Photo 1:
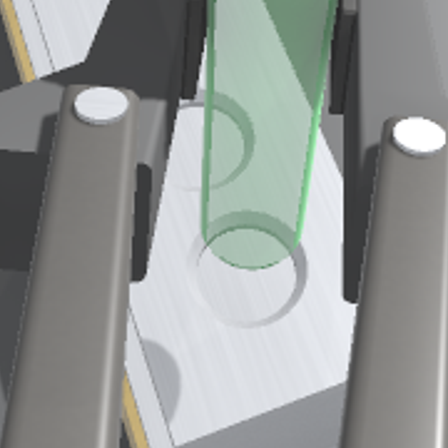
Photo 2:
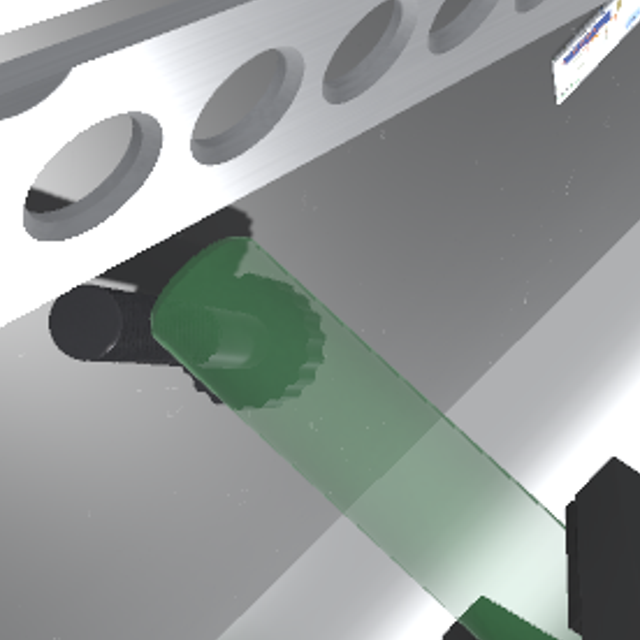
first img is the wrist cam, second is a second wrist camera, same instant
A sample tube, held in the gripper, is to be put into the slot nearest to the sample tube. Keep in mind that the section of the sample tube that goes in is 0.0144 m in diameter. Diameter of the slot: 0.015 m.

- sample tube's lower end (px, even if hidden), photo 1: (251, 223)
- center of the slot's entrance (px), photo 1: (246, 267)
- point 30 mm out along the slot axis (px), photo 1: (256, 171)
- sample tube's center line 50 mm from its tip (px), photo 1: (271, 13)
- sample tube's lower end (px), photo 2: (198, 283)
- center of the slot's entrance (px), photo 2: (95, 178)
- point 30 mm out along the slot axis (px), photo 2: (296, 370)
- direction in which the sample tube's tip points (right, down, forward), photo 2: [-0.74, -0.67, 0.05]
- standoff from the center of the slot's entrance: 16.3 mm
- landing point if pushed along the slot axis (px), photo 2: (90, 179)
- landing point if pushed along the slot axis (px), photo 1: (246, 272)
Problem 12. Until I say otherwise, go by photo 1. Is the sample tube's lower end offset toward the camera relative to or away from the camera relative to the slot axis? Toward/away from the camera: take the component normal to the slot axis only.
toward
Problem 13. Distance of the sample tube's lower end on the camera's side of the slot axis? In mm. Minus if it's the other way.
0.8
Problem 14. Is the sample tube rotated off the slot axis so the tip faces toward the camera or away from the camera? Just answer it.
toward
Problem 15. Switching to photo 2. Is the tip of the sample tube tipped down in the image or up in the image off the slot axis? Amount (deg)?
down, 1°
